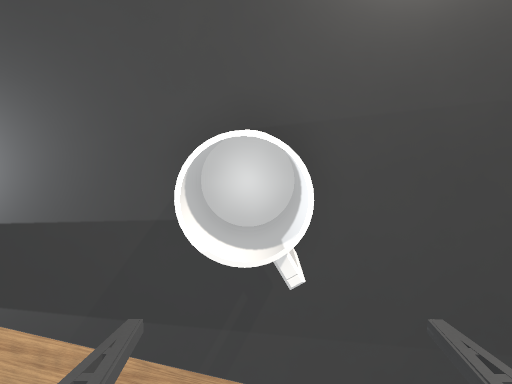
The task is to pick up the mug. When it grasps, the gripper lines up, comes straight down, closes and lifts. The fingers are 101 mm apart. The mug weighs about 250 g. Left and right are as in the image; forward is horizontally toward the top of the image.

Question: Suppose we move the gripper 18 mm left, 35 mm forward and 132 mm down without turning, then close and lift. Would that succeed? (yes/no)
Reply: yes

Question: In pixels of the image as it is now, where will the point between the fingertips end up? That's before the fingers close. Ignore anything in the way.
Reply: (244, 179)
